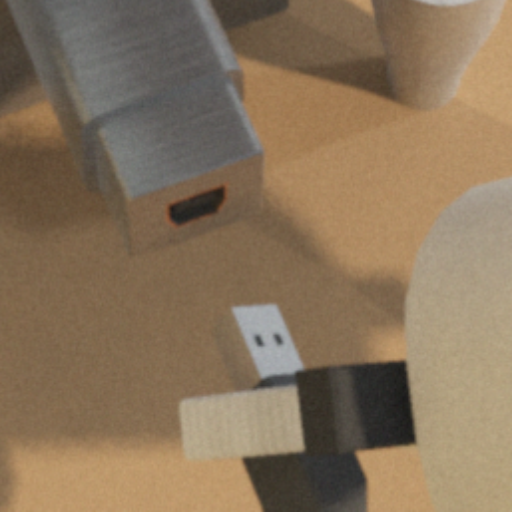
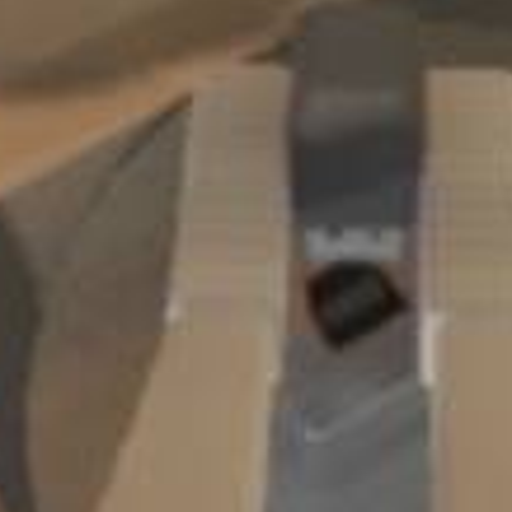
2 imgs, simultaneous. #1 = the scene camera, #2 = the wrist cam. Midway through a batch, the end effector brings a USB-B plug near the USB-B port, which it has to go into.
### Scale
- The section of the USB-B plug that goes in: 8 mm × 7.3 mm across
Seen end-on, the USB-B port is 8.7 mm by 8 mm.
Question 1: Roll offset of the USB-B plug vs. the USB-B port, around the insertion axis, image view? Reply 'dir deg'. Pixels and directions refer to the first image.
cw 33
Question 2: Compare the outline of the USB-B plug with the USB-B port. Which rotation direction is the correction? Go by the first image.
Counterclockwise
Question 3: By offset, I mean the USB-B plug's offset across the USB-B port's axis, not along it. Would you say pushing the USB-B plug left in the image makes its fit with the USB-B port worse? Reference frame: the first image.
Yes
